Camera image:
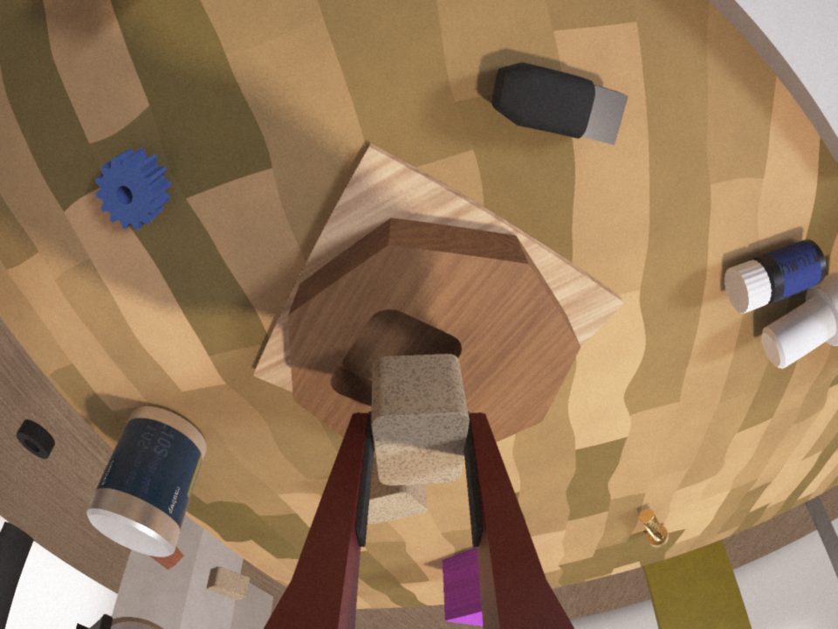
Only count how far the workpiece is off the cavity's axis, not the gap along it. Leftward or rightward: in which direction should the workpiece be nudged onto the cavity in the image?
Leftward

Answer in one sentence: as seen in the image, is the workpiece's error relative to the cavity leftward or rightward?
Its error is rightward.

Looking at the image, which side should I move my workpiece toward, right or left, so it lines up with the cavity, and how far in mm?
Left, 7.7 mm

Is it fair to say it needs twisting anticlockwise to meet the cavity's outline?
No

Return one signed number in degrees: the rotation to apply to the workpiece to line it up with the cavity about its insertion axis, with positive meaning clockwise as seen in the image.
31

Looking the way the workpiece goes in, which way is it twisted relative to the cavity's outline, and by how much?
Counterclockwise, 31°

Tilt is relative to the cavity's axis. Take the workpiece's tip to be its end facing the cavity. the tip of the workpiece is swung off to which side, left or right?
left

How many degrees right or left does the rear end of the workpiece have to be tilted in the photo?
3° left.

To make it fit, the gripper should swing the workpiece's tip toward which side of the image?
Right

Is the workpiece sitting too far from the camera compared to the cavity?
Yes

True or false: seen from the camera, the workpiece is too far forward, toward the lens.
False
